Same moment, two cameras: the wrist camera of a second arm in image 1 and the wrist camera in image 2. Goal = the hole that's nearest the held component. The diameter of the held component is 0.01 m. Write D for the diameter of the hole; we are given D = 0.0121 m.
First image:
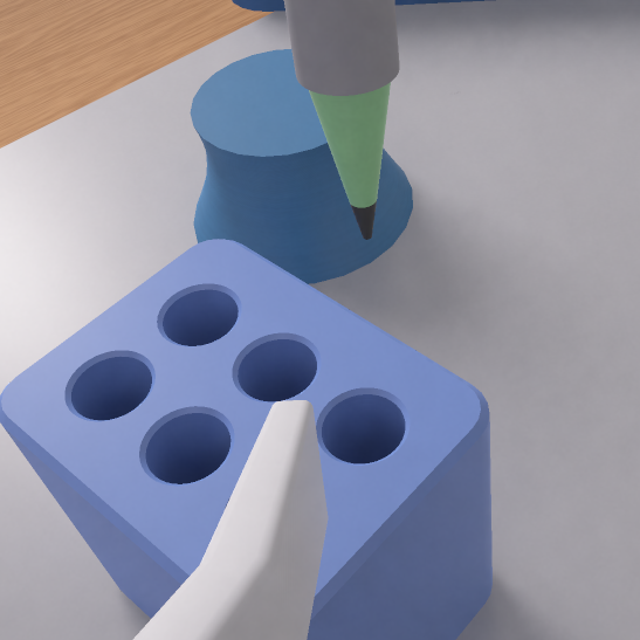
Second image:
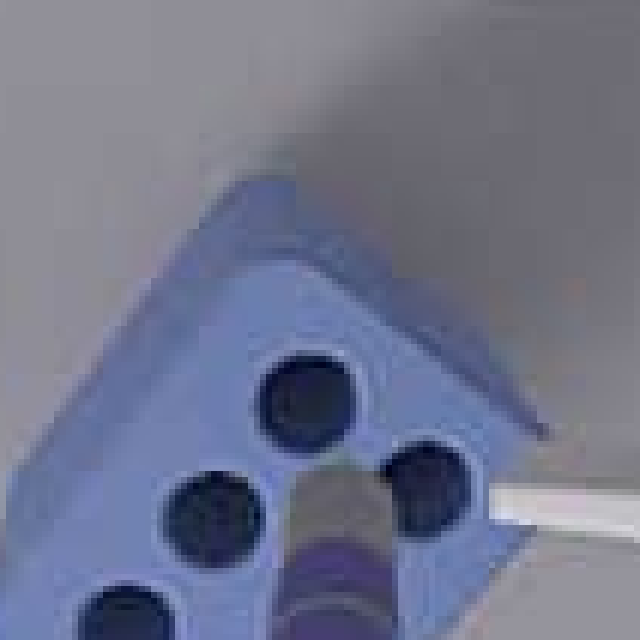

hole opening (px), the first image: (362, 425)
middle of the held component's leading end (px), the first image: (367, 236)
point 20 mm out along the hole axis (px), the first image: (344, 334)
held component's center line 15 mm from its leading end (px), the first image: (353, 117)
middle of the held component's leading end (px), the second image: (342, 454)
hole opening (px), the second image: (308, 404)
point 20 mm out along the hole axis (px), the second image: (323, 453)
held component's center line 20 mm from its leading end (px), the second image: (339, 516)
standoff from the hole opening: 37.1 mm
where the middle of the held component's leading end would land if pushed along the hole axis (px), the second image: (312, 364)
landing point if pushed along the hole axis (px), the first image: (396, 426)

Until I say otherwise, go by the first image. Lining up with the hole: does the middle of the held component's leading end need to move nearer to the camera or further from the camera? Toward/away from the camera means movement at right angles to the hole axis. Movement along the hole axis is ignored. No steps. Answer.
further

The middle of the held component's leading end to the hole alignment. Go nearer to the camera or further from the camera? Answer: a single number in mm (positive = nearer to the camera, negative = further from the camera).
-1.3

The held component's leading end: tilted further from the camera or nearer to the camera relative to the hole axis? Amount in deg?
nearer, 6 degrees

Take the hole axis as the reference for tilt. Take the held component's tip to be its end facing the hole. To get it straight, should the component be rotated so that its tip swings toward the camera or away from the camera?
Away from the camera

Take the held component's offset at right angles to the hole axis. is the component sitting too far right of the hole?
yes

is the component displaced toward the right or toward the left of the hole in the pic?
toward the right

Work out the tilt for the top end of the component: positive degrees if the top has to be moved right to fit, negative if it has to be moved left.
-2°

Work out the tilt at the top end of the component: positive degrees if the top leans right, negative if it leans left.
+2°
